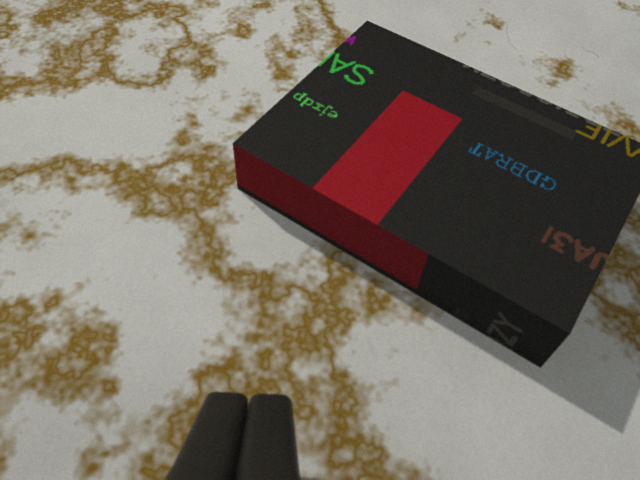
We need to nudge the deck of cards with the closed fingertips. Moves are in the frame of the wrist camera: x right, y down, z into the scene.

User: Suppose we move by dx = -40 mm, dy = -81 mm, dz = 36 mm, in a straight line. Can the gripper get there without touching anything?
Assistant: Yes

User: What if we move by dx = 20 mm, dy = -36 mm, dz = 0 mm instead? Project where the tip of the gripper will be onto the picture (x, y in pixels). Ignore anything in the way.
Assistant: (355, 229)

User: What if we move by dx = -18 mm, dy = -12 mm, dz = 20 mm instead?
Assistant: (178, 339)

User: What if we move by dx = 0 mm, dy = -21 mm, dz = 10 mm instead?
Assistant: (254, 300)

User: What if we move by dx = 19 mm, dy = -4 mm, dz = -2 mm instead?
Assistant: (347, 397)
